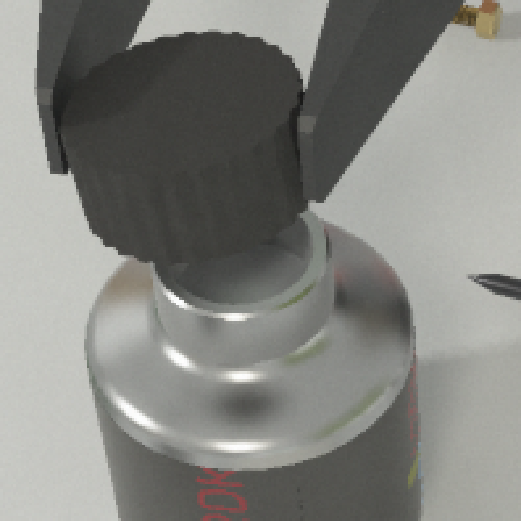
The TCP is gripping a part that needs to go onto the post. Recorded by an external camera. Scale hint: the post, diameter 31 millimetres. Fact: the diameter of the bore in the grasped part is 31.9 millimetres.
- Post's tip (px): [239, 249]
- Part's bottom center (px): [202, 188]
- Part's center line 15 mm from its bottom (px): [182, 110]
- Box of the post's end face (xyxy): [152, 187, 326, 314]
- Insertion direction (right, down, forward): [0.00, 0.59, 0.81]
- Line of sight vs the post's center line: 44.0 deg
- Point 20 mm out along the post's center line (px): [228, 164]
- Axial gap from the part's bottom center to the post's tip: 28.8 mm
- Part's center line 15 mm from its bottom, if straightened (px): [192, 118]
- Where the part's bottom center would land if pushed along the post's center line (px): [220, 312]

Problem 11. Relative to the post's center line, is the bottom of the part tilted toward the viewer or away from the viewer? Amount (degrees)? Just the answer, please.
Toward, 8.9 deg

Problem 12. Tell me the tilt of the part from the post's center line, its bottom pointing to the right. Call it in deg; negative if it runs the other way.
5.3

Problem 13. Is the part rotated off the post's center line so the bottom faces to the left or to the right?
Right

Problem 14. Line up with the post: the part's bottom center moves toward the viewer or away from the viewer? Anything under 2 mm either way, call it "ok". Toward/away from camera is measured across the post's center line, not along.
Away

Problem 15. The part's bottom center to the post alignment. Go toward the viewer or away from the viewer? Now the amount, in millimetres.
Away, 13.8 mm
